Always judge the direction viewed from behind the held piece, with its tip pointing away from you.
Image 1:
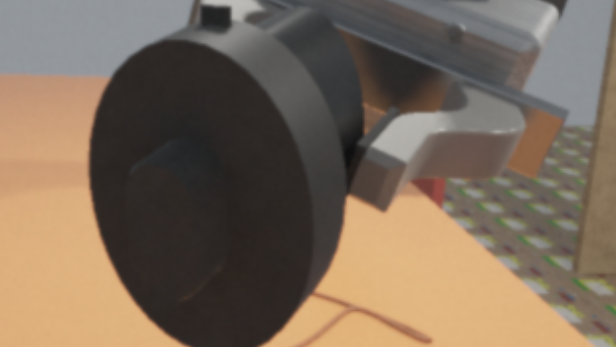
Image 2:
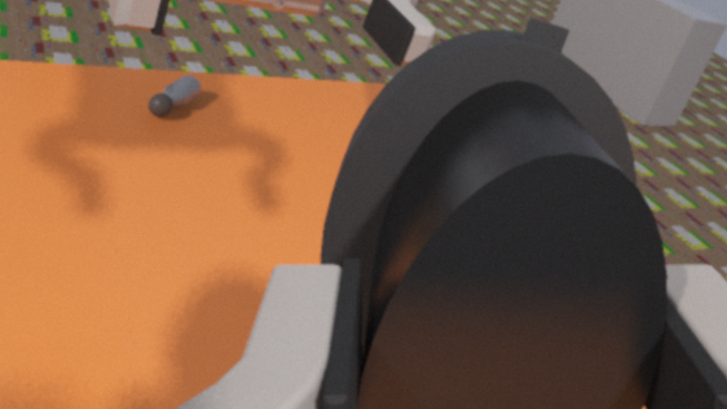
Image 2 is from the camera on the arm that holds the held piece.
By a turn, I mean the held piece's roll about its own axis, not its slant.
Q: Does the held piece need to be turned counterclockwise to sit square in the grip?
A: Yes

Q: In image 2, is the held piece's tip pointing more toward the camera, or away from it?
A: Away
